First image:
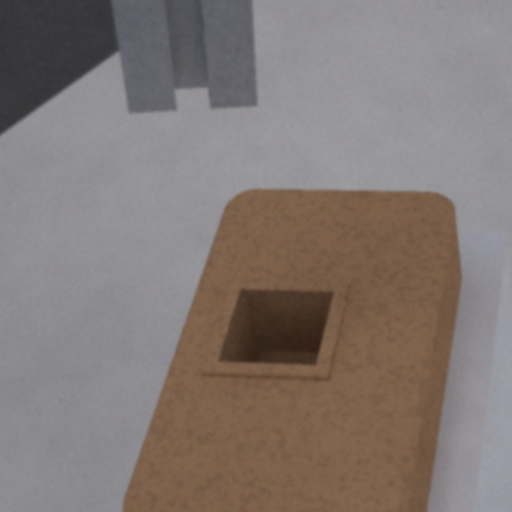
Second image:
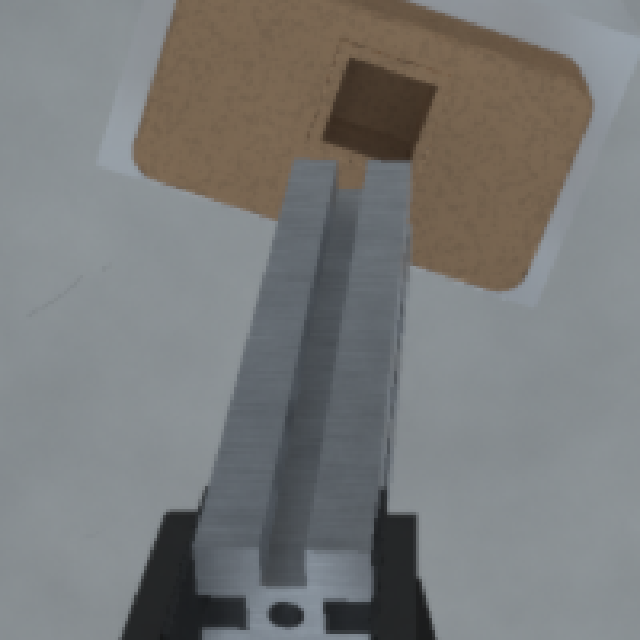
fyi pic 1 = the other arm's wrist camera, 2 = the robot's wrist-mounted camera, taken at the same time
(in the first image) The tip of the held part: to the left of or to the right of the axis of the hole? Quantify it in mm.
Left, 2.1 mm
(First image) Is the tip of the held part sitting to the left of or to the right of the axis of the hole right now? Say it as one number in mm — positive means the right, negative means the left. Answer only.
-2.1
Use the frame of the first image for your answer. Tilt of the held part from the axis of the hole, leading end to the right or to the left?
Left
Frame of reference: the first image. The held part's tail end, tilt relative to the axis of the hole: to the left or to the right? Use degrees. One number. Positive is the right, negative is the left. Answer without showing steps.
+9
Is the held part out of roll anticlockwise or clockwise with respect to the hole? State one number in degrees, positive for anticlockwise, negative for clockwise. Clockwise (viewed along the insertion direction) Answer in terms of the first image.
+19
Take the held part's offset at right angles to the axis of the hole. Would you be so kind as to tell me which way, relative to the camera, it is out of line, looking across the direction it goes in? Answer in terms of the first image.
Toward the camera
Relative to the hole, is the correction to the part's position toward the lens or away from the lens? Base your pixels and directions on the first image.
Away from the lens
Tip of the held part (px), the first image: (189,72)
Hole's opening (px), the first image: (277,325)
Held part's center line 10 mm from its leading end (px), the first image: (183,18)
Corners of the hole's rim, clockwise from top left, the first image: (240,289), (334,291), (316,365), (217,361)
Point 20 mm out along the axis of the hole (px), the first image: (256,256)
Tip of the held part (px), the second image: (353,210)
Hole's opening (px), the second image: (378,113)
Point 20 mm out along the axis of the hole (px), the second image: (374,142)
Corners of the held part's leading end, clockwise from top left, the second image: (294,158), (410,161), (410,260), (298,257)
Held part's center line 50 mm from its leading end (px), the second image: (323,391)
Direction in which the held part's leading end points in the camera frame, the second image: [0.04, -0.46, 0.89]
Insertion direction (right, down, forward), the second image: [0.01, -0.30, 0.95]
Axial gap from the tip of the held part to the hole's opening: 64.1 mm
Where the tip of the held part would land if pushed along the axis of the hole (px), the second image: (370,105)
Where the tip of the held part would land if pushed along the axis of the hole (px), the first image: (268,334)
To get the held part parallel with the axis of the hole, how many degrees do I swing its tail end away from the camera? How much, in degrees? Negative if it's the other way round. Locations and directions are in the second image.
-10
